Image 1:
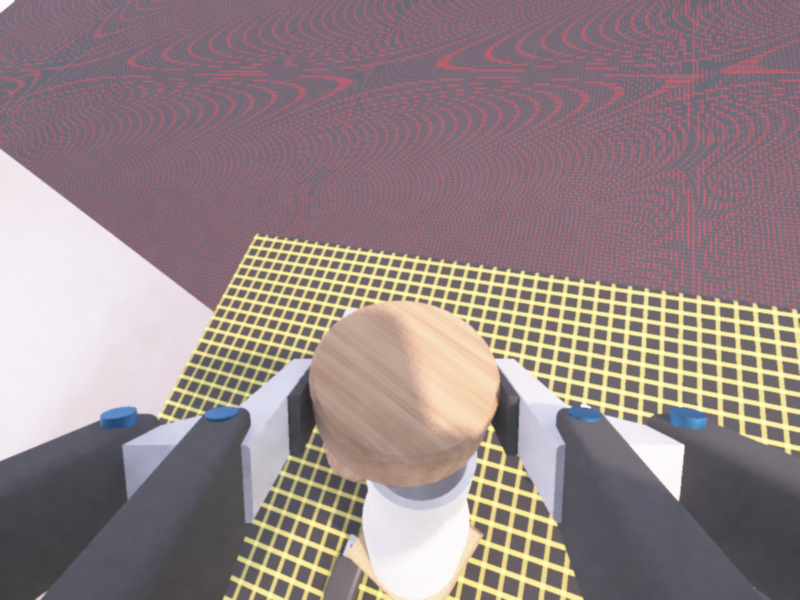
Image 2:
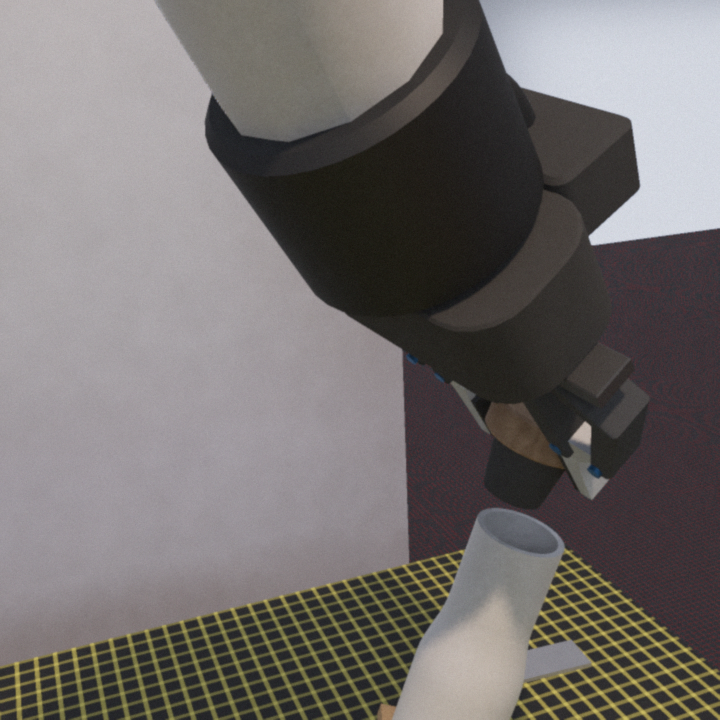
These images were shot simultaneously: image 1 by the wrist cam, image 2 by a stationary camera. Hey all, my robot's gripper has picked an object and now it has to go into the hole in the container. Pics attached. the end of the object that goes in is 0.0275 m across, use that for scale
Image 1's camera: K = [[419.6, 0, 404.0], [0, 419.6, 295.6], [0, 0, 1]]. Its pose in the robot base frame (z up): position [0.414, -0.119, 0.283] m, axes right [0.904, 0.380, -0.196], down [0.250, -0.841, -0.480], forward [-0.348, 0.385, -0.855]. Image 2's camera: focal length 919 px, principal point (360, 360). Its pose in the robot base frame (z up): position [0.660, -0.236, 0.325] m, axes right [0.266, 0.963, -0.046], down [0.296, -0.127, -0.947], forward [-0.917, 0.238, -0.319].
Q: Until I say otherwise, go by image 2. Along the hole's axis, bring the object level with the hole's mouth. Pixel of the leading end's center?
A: (500, 523)

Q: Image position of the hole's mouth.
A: (520, 531)

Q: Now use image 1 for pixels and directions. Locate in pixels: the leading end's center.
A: (396, 442)

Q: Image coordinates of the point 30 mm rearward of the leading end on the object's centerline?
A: (404, 378)

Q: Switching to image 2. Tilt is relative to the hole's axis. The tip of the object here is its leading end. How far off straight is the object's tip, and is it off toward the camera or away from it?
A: 2°, away from the camera

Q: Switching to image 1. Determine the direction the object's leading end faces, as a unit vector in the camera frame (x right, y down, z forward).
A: [-0.07, 0.69, 0.72]

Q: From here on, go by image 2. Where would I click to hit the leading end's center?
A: (512, 491)

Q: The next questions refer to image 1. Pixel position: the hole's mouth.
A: (419, 449)

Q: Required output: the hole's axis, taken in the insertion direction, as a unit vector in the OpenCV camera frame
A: [0.00, 0.69, 0.72]

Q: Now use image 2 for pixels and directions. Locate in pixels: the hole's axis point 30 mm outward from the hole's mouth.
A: (548, 459)

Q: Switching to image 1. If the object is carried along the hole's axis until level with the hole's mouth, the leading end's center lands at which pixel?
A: (397, 463)

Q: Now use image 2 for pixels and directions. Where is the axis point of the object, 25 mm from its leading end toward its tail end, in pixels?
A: (538, 432)

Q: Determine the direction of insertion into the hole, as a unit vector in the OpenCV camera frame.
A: [-0.27, 0.91, 0.30]
